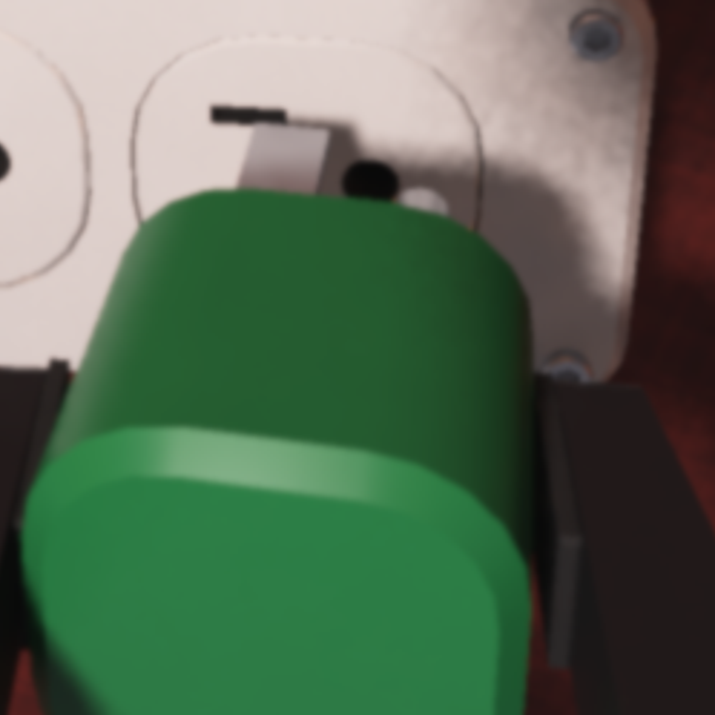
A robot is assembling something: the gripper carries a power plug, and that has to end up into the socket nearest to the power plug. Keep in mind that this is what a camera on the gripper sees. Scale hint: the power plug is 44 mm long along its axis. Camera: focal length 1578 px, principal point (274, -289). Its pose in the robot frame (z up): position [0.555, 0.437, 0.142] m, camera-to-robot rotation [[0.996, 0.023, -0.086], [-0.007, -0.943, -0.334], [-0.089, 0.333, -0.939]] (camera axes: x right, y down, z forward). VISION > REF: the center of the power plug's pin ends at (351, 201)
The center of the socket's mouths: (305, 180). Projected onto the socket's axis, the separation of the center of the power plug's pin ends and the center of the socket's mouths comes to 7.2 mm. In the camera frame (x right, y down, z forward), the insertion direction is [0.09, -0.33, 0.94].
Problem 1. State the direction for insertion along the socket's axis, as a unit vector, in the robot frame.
[0.00, 0.00, -1.00]

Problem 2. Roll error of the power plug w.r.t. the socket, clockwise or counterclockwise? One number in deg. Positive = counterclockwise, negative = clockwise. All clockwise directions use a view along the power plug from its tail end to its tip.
0

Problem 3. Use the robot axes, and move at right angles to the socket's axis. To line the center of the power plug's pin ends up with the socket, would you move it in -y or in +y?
-y

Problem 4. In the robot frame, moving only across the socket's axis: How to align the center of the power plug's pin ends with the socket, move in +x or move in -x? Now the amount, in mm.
4 mm -x

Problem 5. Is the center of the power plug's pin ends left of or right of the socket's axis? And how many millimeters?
4 mm right

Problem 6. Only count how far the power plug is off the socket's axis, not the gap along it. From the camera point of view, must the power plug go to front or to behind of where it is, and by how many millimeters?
To behind, 4 mm

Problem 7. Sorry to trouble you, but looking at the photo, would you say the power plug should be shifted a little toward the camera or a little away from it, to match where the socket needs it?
away

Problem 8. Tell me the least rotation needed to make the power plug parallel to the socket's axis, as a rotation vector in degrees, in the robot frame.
[0, 4, 0]

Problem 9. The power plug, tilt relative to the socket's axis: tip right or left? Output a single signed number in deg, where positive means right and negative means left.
4

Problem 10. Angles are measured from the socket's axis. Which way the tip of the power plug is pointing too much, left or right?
It points too much to the right.

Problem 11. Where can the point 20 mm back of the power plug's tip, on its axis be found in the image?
(320, 371)

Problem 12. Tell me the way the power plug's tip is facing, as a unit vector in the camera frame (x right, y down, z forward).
[0.16, -0.33, 0.93]

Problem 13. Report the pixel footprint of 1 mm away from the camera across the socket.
9.4

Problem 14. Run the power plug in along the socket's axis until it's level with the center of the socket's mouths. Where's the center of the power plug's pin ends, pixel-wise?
(355, 151)

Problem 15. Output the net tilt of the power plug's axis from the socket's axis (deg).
4
